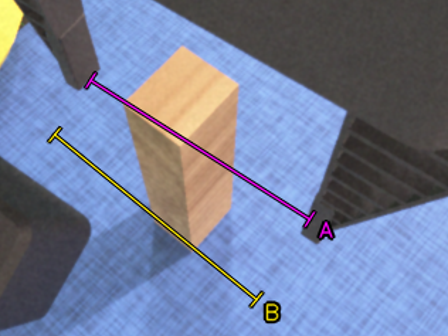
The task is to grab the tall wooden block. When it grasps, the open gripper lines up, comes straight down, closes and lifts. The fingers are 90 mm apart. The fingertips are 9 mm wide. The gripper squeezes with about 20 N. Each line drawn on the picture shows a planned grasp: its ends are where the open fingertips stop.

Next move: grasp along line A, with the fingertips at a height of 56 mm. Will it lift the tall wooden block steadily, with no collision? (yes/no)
yes
